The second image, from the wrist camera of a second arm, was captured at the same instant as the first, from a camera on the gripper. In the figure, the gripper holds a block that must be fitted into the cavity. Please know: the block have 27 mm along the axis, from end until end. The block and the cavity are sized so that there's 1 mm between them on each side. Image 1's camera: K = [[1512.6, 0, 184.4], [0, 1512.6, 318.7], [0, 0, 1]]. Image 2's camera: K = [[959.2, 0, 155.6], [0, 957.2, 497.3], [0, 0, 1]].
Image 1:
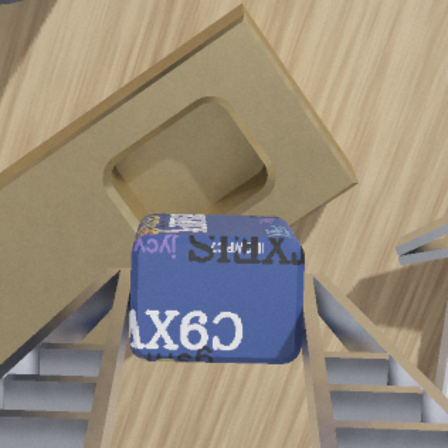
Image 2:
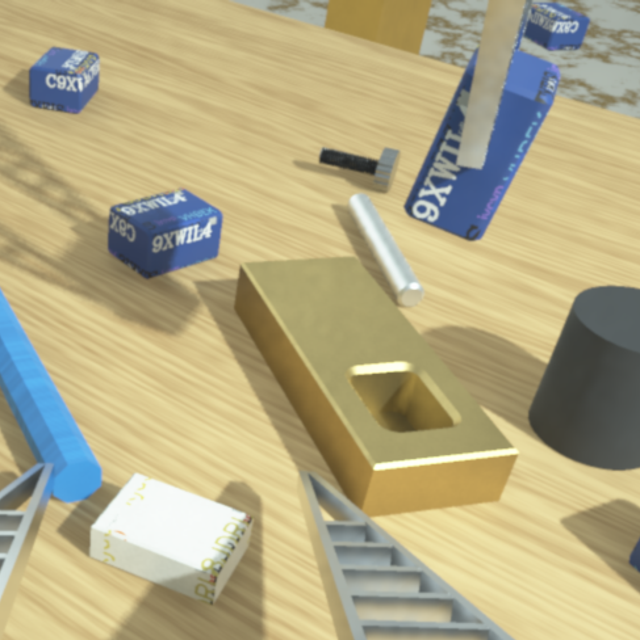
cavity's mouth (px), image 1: [189, 178]
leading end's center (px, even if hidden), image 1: [213, 270]
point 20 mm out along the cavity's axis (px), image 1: [187, 209]
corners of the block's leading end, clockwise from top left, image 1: [144, 219], [283, 222], [280, 320], [143, 317]
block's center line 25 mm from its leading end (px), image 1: [216, 297]
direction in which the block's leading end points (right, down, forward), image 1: [0.00, -0.17, 0.99]
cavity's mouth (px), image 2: [401, 395]
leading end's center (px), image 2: [447, 209]
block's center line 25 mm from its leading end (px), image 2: [510, 80]
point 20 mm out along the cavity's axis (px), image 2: [424, 318]
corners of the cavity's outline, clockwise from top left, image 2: [346, 370], [414, 364], [460, 422], [387, 430]
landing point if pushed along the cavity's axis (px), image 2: [391, 402]
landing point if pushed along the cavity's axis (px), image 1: [211, 188]
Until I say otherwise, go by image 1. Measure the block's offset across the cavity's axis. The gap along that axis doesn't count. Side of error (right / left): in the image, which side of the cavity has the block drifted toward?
Right
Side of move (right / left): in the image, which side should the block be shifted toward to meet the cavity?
Left
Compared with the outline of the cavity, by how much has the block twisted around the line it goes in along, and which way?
Clockwise, 36°.
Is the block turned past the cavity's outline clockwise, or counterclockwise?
clockwise
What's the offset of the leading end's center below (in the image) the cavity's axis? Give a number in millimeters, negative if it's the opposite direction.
2
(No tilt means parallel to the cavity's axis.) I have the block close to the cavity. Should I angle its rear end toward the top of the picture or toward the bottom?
Bottom
